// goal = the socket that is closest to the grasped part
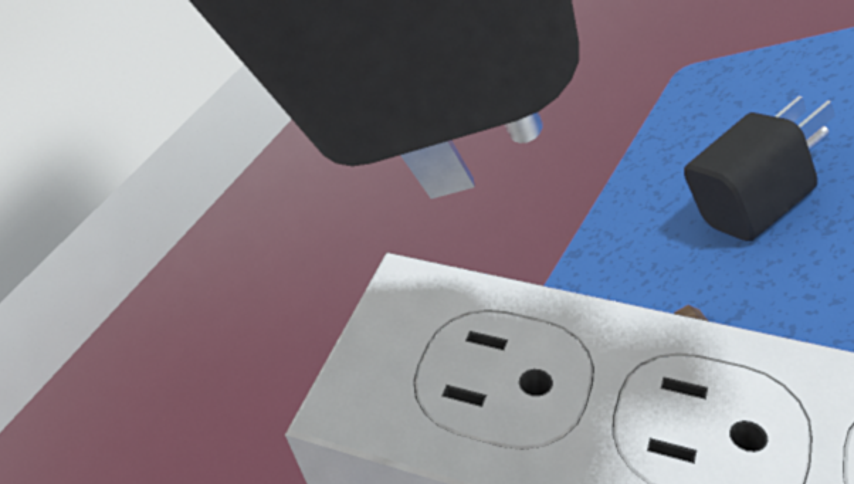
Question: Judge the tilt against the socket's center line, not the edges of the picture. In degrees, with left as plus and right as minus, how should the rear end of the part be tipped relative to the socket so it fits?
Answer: -16°
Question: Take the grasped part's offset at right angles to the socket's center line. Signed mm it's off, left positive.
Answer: 2.3 mm
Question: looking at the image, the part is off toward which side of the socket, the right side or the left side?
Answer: the left side
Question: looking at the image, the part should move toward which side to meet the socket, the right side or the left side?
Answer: the right side
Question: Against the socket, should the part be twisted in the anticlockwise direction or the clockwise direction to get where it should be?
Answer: clockwise
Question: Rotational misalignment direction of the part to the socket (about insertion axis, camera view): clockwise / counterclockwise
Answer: counterclockwise
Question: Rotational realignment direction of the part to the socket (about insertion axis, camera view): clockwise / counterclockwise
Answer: clockwise
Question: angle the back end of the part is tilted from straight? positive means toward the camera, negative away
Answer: +17°
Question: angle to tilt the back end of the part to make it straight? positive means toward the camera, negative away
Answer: -17°
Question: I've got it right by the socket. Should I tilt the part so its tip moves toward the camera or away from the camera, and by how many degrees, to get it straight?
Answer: Tip toward the camera, 17°
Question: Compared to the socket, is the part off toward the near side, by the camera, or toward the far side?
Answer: Toward the far side, 8.7 mm.
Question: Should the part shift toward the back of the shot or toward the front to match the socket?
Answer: Toward the front
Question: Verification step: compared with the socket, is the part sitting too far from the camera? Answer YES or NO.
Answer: YES
